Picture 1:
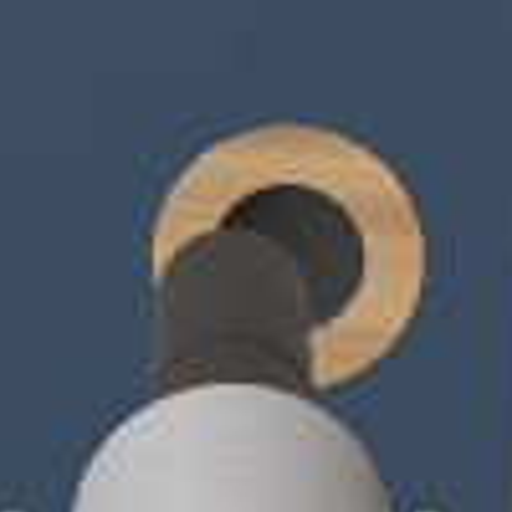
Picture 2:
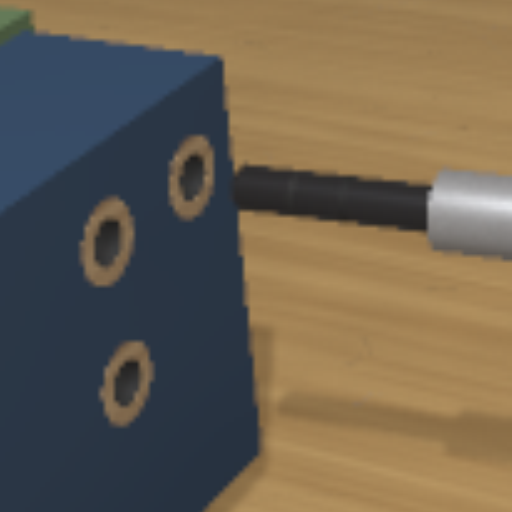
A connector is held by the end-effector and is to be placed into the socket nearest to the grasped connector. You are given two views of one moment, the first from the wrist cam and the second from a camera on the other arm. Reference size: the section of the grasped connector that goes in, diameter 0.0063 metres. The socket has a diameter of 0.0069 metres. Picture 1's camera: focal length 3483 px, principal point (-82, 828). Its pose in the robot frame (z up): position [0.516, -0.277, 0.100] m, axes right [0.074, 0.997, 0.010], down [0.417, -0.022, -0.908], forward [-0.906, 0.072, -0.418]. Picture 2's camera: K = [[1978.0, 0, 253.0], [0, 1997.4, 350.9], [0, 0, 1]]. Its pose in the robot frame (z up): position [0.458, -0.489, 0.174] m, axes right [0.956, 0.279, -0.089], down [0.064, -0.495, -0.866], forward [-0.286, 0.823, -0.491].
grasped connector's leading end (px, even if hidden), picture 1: (230, 295)
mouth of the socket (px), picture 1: (286, 260)
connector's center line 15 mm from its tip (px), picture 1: (230, 404)
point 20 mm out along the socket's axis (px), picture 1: (250, 396)
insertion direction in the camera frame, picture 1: [0.17, -0.41, 0.90]
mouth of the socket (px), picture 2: (192, 177)
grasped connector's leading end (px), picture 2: (237, 186)
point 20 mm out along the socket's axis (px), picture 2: (316, 197)
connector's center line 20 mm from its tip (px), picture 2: (371, 202)
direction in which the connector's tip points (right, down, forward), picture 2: [-0.90, -0.14, 0.41]
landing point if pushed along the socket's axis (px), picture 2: (185, 177)
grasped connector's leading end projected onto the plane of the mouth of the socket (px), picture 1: (247, 242)
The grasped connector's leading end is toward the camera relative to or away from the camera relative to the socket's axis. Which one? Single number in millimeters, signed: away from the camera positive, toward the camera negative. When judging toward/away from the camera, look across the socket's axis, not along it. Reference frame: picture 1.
-0.3
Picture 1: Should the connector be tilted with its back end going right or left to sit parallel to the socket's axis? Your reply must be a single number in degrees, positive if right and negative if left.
-4.7
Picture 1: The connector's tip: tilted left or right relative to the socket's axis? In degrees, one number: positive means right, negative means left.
-4.7
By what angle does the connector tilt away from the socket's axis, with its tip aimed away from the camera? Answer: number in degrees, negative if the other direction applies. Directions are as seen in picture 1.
1.3
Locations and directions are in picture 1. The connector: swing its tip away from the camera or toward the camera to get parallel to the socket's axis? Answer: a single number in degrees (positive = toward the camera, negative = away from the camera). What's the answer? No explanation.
1.3
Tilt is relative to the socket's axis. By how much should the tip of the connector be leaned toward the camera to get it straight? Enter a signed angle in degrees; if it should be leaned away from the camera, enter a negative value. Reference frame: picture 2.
-4.2°
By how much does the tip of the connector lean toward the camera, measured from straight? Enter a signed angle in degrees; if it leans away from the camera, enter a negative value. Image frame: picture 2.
4.2°
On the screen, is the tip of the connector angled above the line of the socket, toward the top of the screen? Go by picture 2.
No
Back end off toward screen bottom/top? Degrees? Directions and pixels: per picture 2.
Toward screen top, 2.5°
